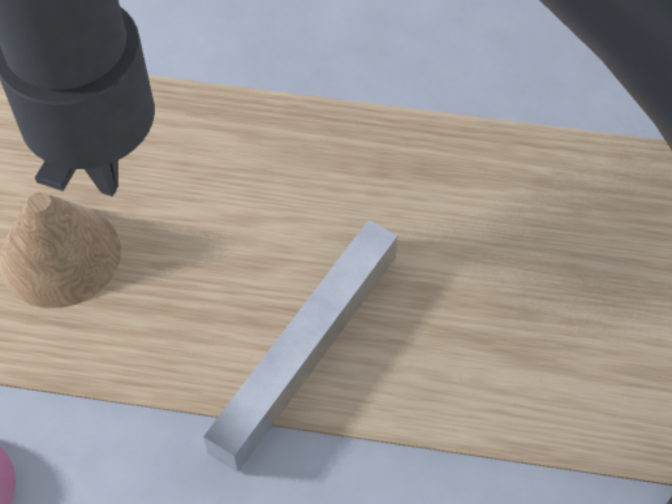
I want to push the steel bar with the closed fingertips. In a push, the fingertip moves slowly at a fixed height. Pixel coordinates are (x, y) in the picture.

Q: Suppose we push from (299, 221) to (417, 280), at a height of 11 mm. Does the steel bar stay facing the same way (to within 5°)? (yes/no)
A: no
